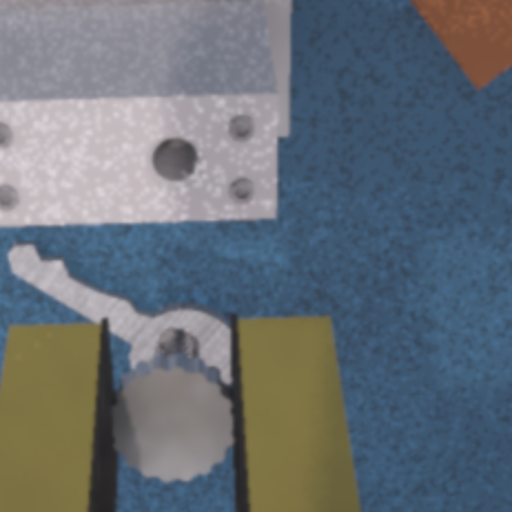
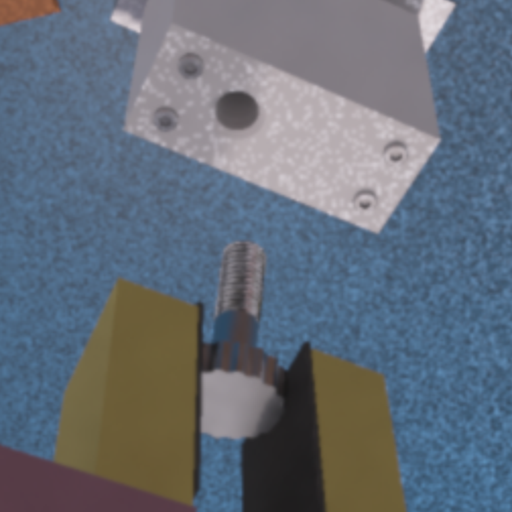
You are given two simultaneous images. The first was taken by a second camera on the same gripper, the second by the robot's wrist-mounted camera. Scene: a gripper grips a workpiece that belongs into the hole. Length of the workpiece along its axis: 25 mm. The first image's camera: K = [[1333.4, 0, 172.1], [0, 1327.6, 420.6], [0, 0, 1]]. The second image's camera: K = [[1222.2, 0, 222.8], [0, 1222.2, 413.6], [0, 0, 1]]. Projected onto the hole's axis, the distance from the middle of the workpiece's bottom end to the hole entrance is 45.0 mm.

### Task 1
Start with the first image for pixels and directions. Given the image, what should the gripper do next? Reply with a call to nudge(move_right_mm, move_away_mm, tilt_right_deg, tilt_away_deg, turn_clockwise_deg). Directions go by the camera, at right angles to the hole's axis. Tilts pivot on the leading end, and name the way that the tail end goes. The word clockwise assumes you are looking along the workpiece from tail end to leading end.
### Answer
nudge(-0.4, -5.7, 1, 11, 0)
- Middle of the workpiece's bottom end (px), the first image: (177, 346)
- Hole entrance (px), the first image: (175, 162)
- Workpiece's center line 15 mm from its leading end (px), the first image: (174, 391)
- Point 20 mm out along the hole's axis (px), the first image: (175, 220)
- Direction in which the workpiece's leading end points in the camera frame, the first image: [0.03, -0.41, 0.91]
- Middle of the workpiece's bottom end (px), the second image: (244, 254)
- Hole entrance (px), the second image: (236, 114)
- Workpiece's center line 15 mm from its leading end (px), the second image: (234, 341)
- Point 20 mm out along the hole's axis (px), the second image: (233, 182)
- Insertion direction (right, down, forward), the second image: [0.03, -0.70, 0.72]
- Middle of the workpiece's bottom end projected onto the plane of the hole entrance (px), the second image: (250, 85)
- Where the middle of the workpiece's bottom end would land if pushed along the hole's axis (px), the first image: (177, 196)
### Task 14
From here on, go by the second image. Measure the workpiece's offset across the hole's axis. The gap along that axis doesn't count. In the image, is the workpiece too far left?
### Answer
No
